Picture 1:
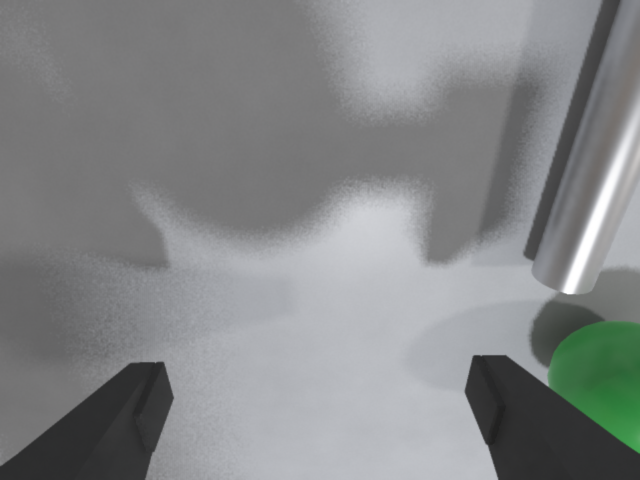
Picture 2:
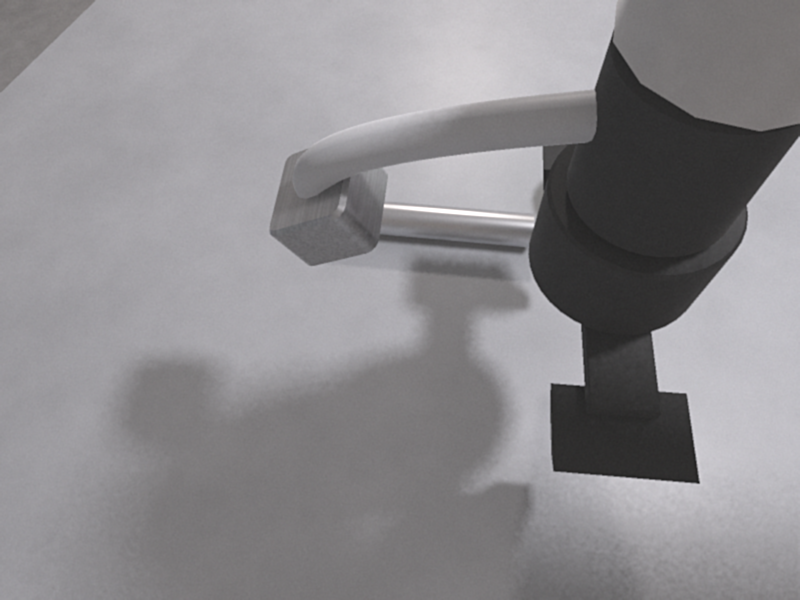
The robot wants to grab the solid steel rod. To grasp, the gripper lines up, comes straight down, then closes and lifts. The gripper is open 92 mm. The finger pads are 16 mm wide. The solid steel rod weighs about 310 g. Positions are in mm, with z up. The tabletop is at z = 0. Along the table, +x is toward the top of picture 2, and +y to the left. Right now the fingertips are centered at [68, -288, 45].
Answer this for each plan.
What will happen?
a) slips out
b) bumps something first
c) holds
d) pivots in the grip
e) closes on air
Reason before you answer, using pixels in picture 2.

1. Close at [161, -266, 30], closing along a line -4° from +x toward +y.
Open fingertips: [503, 277] and [502, 149]
Their height above the table: 30 mm
Way in: clear.
Between the pads: nothing. They close 9 mm short of it.
Answer: e
